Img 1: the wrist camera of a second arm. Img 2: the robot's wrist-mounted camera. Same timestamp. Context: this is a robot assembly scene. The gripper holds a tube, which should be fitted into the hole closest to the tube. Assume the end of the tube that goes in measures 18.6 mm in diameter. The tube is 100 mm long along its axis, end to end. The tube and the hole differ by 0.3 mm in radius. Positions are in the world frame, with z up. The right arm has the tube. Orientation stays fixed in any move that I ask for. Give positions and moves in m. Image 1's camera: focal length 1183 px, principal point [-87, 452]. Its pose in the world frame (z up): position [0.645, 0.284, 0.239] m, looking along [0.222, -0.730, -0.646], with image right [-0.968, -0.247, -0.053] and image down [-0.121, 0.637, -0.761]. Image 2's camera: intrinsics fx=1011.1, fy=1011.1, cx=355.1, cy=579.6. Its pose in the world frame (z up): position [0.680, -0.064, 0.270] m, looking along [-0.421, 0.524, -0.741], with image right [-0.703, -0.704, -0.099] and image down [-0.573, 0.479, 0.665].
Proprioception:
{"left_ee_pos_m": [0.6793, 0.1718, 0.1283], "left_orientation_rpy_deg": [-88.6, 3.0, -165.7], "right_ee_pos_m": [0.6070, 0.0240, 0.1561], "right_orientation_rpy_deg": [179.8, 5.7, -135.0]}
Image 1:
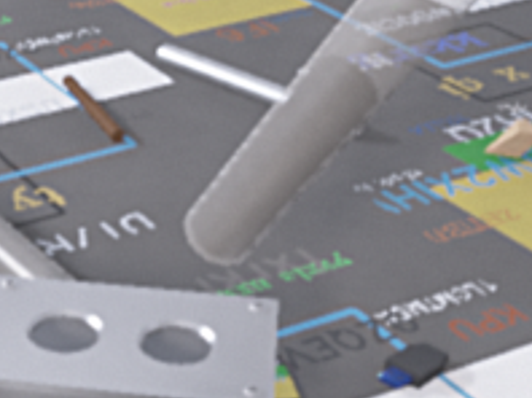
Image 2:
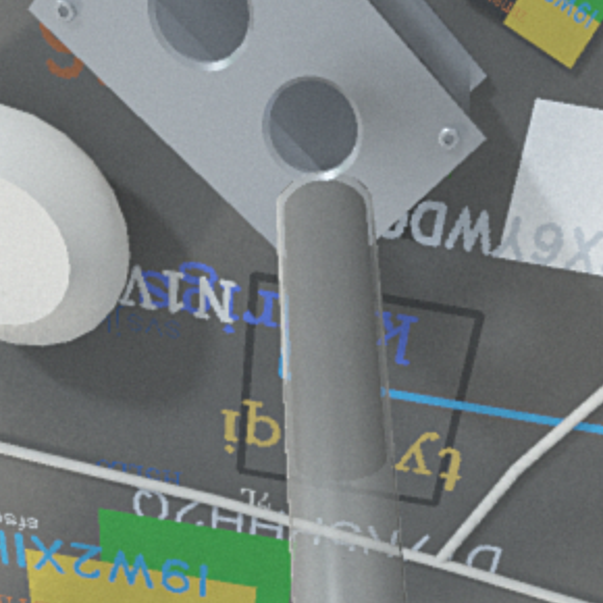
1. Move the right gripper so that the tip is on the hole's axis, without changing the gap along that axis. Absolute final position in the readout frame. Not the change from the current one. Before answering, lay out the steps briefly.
Now at [0.6070, 0.0240, 0.1561]
Move by [0.0066, 0.0024, 0.0000]
x: 0.6070 + 0.0066 = 0.6136
y: 0.0240 + 0.0024 = 0.0264
z: 0.1561 + 0.0000 = 0.1561
So: [0.6136, 0.0264, 0.1561]
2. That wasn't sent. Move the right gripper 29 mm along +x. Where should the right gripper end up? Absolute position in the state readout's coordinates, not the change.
[0.6360, 0.0240, 0.1561]
